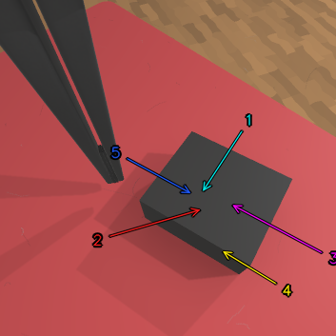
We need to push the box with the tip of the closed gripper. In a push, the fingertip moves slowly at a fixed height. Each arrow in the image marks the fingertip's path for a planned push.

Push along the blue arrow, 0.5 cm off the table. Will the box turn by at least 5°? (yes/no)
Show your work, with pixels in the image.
The push goes from (127, 158) to (189, 192).
In the image, it goes mostly right.
The center of mass is at (214, 199). Projected to the push's height, it's at (212, 205).
The push's line passes through the center of mass.
Pushing right, through the center of mass, slides it with almost no turn.
Answer: no
